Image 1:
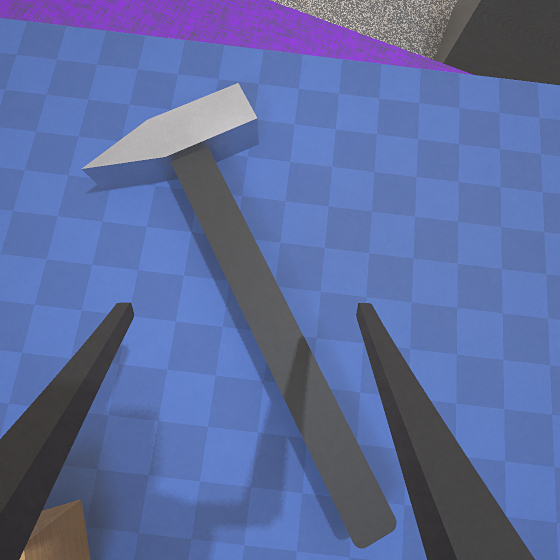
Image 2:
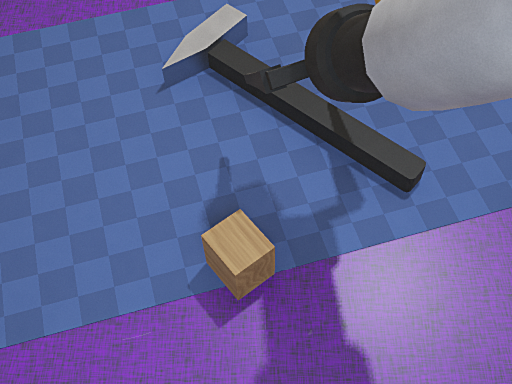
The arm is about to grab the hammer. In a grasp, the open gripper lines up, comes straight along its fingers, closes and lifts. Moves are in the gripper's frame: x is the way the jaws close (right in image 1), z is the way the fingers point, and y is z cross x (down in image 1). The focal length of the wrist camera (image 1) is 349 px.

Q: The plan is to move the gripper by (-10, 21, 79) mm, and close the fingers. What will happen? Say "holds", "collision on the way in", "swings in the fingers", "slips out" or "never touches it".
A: swings in the fingers

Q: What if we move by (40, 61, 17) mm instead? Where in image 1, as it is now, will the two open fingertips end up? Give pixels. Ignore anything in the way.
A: (240, 377) and (406, 376)
